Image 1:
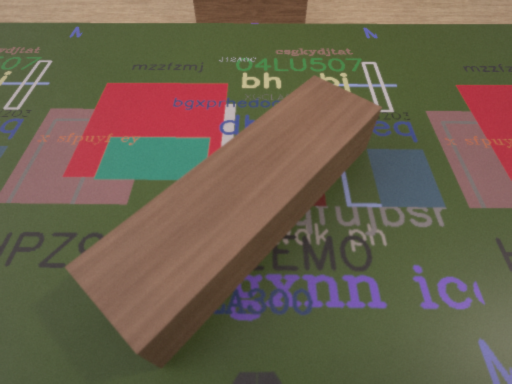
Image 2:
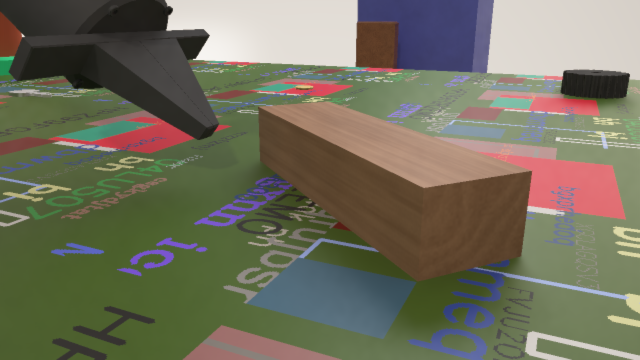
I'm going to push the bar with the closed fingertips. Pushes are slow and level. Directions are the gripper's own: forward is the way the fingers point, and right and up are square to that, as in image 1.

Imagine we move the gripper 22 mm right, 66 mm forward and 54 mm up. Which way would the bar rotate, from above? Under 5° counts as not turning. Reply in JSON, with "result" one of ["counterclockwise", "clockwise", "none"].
{"result": "counterclockwise"}

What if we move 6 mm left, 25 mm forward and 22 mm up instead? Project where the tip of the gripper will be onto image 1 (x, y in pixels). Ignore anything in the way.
(239, 266)
